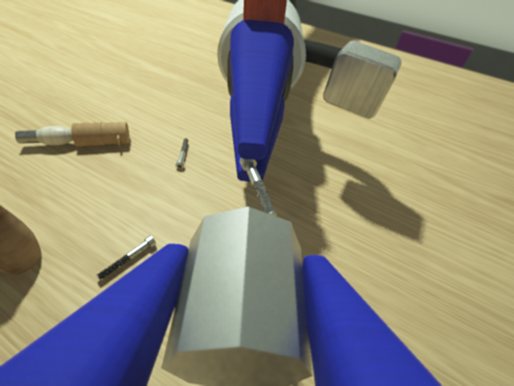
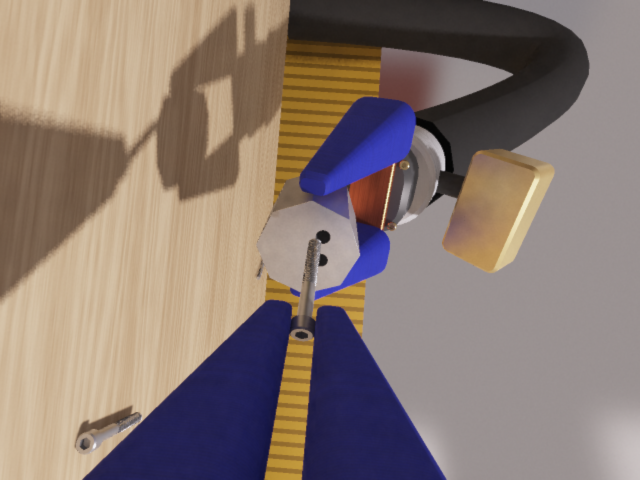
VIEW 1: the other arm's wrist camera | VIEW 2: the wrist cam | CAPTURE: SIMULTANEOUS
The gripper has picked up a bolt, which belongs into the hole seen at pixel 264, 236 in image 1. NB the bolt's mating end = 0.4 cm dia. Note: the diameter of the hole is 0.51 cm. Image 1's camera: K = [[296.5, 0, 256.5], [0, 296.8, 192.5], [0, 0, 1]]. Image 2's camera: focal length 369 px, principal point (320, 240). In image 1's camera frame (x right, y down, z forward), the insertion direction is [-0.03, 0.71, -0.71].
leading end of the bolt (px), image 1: (271, 216)
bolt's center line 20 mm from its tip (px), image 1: (255, 178)
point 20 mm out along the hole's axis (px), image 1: (264, 191)
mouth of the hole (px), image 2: (323, 237)
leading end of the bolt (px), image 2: (314, 242)
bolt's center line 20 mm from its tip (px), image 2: (307, 295)
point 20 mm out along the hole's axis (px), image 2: (320, 266)
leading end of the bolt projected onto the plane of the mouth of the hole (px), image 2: (316, 229)
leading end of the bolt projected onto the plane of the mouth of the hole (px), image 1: (271, 241)
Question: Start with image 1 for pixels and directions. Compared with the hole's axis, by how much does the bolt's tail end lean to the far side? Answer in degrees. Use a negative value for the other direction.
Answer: -1
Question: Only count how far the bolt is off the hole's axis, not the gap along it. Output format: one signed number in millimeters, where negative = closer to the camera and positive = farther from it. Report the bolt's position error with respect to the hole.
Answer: 2.6
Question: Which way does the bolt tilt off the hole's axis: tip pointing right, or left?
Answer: right
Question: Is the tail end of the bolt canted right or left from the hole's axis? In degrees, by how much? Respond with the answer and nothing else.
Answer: 18° left
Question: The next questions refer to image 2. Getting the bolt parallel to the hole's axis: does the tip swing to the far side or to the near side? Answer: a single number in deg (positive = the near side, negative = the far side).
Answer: -18
